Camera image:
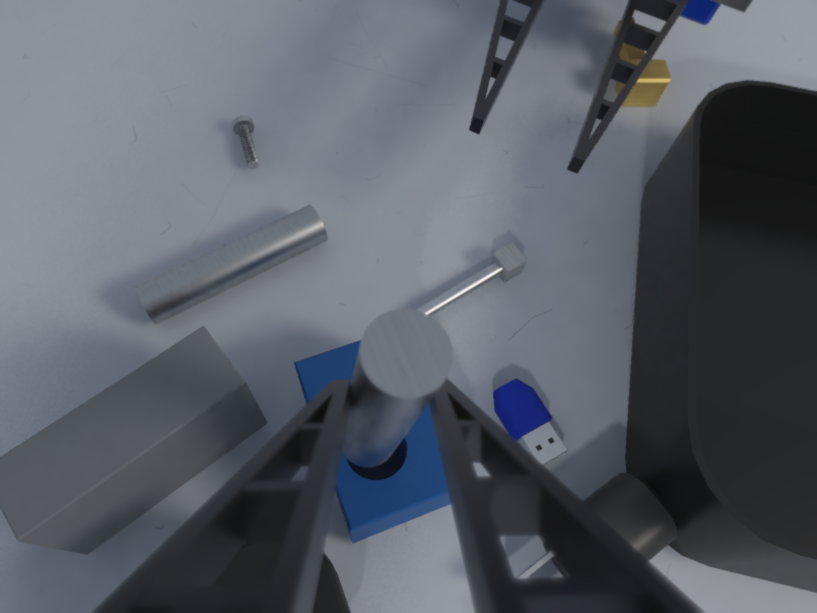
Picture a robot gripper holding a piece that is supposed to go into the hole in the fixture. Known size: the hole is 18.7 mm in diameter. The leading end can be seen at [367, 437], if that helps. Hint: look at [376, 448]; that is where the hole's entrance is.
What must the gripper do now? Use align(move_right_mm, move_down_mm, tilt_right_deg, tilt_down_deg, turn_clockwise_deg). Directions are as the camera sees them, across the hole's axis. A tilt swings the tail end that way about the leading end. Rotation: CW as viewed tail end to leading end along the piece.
align(2.5, -0.1, -5, -3, 0)
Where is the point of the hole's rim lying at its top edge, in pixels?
[376, 418]
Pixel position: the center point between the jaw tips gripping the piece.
[389, 393]
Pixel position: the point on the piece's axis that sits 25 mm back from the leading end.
[377, 417]
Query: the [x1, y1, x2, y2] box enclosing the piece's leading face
[339, 409, 396, 467]
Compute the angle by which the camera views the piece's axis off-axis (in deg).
12
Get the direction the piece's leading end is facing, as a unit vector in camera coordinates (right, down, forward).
[-0.14, 0.40, 0.91]
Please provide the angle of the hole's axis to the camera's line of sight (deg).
13
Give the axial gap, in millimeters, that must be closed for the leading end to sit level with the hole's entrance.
Hard to tell when looking along the axis: about 3 to 23 mm. A side view would settle it.
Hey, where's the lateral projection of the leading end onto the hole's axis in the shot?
[376, 437]
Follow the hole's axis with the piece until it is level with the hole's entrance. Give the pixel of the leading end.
[367, 448]
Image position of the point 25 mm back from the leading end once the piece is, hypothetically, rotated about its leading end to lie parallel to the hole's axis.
[367, 412]
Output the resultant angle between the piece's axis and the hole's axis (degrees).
6
